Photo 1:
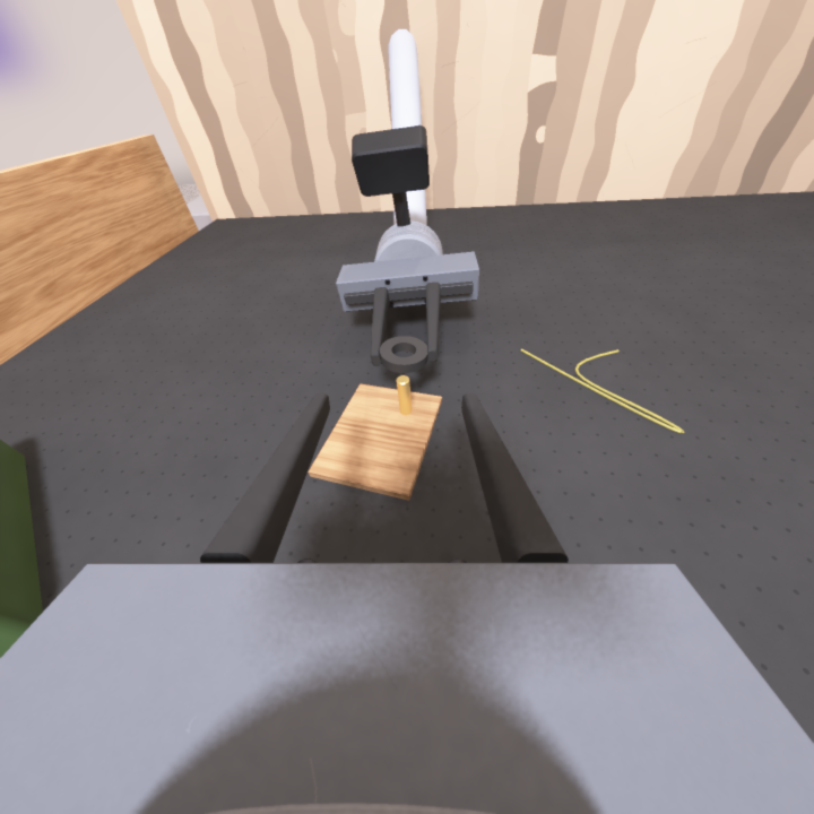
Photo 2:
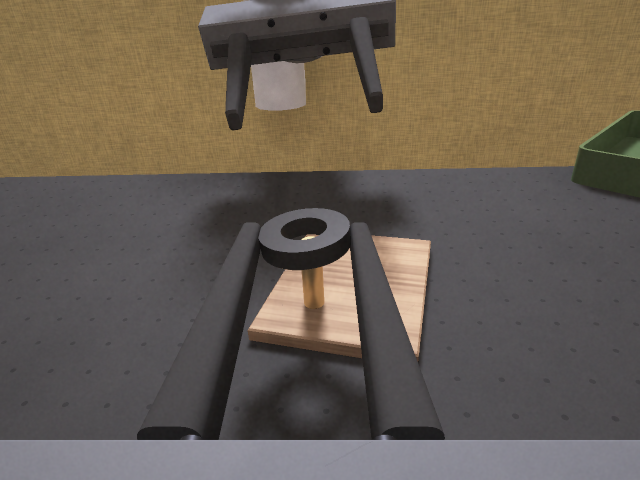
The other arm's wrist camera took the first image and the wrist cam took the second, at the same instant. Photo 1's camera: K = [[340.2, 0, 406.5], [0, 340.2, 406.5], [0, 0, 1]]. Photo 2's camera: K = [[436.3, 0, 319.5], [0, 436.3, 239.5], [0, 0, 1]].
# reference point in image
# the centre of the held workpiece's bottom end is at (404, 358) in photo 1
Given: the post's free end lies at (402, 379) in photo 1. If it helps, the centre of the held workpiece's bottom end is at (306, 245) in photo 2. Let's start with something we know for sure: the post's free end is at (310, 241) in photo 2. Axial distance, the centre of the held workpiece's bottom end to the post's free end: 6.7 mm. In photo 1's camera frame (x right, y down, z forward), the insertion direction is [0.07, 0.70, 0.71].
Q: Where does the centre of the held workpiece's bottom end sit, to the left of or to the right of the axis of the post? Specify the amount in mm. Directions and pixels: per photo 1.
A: 2.3 mm right

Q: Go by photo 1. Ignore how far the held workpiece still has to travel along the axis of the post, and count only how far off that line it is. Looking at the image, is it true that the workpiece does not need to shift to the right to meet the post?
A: Yes

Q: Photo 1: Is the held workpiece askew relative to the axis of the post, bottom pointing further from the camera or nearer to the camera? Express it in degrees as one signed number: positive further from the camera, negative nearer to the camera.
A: 0

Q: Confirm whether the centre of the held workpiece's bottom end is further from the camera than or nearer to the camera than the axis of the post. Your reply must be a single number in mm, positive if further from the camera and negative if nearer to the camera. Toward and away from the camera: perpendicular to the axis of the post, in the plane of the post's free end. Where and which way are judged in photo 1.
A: 15.3

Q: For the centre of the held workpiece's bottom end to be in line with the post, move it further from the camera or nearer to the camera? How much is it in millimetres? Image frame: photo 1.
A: 15.3 mm nearer

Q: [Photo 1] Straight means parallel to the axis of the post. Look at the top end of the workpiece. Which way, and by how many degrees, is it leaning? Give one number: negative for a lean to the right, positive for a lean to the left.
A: -4°
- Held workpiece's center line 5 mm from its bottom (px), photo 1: (403, 352)
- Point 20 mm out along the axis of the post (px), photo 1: (400, 356)
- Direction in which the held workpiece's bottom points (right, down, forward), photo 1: [0.00, 0.70, 0.71]
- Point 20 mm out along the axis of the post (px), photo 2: (307, 197)
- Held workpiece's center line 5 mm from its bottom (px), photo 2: (304, 234)
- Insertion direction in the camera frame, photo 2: [0.05, 0.87, 0.49]
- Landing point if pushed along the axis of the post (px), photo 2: (307, 260)
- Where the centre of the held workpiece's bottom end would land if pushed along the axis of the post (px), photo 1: (404, 365)
